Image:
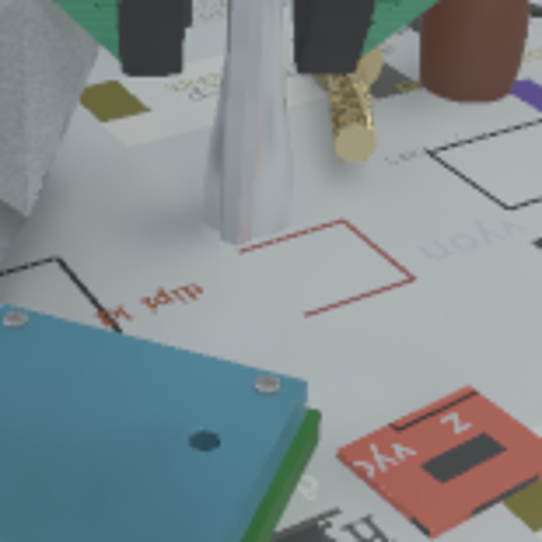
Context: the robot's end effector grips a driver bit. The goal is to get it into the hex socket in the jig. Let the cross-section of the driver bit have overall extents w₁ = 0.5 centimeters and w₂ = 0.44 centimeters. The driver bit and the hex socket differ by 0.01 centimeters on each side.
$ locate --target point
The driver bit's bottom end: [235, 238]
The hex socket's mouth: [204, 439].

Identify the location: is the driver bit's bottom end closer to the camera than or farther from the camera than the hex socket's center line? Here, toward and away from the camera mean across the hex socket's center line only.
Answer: farther

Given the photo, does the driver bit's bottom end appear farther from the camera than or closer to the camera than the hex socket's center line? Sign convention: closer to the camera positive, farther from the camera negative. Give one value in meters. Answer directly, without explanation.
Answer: -0.007

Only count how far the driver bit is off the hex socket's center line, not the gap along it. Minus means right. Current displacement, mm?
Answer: -4 mm

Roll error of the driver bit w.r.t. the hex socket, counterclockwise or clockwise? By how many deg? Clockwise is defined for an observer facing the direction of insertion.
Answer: Unclear from this view: somewhere between 10° clockwise and 29° counterclockwise. I'd look again from closer, or from another side.

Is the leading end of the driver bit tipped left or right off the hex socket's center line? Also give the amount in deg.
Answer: 1° left
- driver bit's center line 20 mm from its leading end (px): [241, 115]
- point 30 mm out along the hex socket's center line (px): [208, 284]
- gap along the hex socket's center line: 0.033 m
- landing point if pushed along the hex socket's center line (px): [228, 410]
